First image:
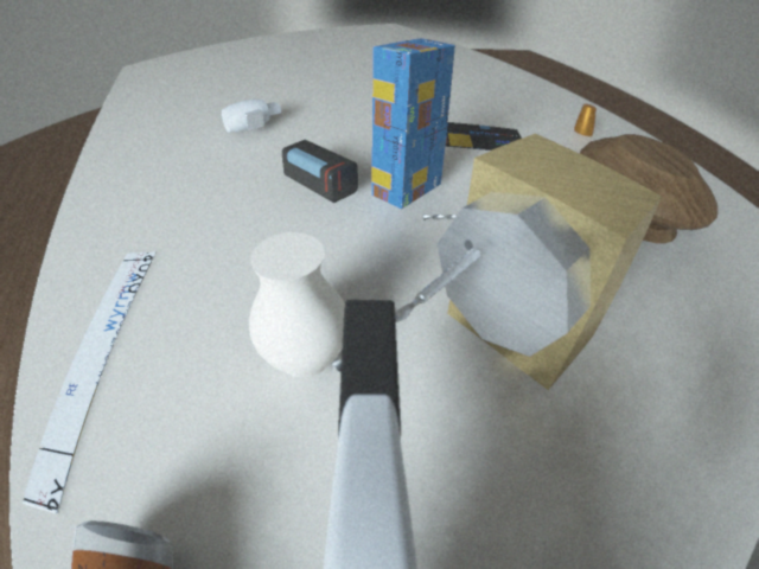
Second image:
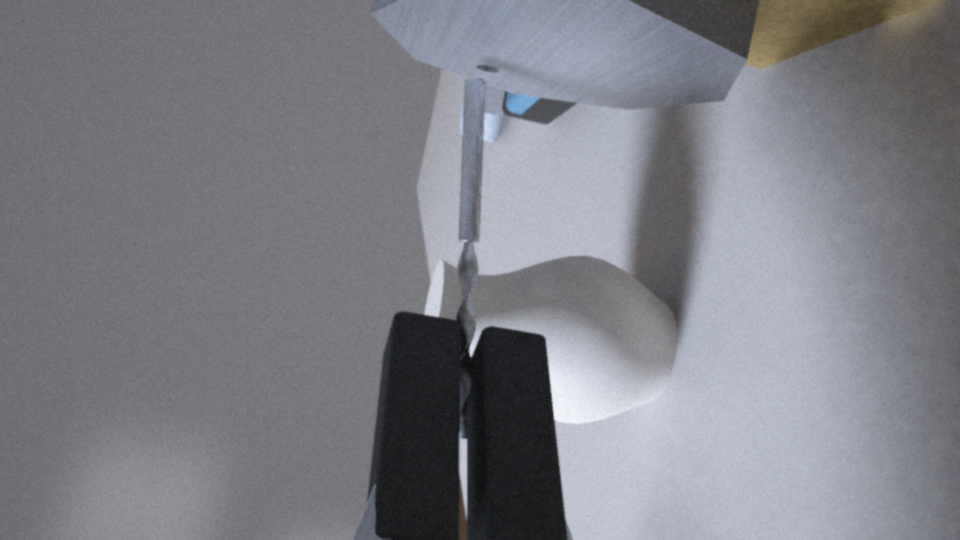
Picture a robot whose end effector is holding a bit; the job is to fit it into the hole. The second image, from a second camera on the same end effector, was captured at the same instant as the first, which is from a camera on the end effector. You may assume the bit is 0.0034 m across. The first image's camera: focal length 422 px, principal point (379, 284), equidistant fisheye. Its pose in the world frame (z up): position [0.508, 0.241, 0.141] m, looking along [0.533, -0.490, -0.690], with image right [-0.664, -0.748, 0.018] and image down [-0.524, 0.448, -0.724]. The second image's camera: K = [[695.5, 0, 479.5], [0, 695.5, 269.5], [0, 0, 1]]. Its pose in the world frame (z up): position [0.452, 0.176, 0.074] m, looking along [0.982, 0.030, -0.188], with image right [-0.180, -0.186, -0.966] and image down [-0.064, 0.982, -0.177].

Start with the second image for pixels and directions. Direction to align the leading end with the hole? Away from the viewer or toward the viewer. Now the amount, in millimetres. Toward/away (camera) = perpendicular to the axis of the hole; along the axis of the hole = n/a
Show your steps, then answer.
The second image: leading end at (475, 79), hole at (488, 68)
The first image: leading end at (476, 252), hole at (468, 245)
Let g be the gap along the axis, d the offset away from the second image's camera, and s the offset to the right in the second image
s ≈ -1.7 mm
In the second image it looks 2.0 mm out along the axis: 0.97 g + 0.25 d = 2.0
In the first image it looks 3.1 mm across the axis (down is positive): -0.73 d + 0.69 s = 3.1
Solving: g = 3.6 mm, d = -5.9 mm
Answer: away, 5.9 mm

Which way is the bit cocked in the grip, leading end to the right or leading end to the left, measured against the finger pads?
left

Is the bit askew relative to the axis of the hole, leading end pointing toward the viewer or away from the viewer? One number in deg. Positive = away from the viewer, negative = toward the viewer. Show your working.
If it were straight, the bit would be seen about 77° from end-on
It's seen about 77° from end-on
Its back end leans 77 - 77 = 0°
Answer: 0

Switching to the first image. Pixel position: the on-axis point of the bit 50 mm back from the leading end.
(355, 351)

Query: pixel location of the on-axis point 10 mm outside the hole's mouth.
(448, 257)

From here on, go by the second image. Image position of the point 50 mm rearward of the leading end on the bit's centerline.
(463, 393)

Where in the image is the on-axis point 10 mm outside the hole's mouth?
(476, 128)

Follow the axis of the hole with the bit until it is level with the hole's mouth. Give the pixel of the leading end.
(479, 57)

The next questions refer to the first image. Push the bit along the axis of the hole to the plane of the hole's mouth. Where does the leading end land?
(483, 247)

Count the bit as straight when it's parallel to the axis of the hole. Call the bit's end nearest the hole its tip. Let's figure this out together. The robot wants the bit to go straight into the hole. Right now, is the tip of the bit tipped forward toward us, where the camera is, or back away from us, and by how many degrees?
Forward toward us, 6 degrees.

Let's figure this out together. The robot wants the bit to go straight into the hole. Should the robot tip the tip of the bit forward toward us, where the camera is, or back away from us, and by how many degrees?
Back away from us, 6 degrees.
